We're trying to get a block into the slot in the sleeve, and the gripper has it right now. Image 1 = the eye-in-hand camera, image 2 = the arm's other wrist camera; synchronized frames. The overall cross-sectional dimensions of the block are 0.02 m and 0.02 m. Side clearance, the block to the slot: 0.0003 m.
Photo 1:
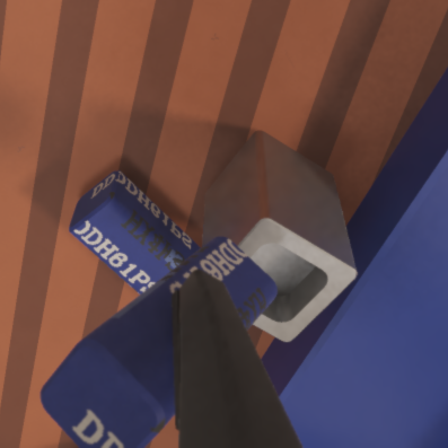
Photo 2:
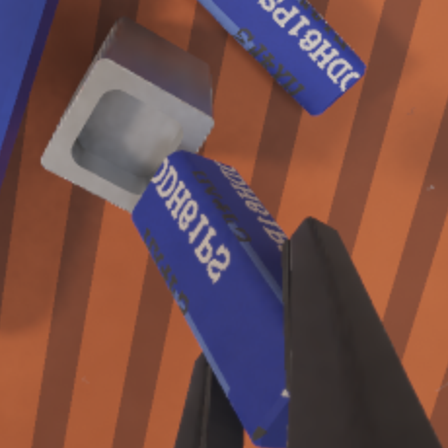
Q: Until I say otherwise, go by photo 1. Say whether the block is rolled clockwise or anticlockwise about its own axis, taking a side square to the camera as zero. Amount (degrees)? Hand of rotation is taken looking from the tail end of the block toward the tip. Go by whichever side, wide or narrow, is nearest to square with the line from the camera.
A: Anticlockwise, 4 deg
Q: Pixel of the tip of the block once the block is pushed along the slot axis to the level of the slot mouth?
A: [228, 256]
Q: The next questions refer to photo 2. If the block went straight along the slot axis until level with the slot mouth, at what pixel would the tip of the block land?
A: [185, 173]
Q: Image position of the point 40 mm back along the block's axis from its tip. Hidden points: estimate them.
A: [266, 319]
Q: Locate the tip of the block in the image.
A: [184, 193]
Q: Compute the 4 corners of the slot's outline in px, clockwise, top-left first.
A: [109, 82], [189, 128], [144, 200], [64, 158]
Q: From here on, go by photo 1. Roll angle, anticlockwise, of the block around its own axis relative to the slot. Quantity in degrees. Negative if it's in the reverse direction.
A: 0
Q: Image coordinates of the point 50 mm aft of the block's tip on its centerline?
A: [127, 380]
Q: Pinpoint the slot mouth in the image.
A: [276, 284]
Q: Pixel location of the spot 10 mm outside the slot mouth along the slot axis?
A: [279, 309]
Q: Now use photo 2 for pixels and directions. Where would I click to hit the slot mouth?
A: [127, 143]
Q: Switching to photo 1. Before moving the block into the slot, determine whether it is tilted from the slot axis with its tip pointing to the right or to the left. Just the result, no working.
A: Right
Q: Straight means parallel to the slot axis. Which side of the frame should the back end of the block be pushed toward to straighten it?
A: Right
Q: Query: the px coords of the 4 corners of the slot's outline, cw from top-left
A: [268, 237], [334, 277], [284, 327], [220, 290]
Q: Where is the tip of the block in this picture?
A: [228, 285]
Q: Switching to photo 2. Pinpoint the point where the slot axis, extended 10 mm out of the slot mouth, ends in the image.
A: [123, 159]
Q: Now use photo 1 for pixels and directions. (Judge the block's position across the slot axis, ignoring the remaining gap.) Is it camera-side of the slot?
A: Yes.
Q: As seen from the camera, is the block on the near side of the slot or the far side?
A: near
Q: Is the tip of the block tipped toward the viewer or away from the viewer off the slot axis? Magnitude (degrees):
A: Away, 17 deg
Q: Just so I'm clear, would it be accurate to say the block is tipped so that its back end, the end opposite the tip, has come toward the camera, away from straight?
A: Yes
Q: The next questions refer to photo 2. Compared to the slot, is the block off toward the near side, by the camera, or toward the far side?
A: Toward the far side, 6 mm.
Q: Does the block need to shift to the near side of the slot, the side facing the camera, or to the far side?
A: near
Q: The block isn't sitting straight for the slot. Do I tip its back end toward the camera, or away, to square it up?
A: Toward
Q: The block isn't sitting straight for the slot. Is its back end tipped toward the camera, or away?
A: Away
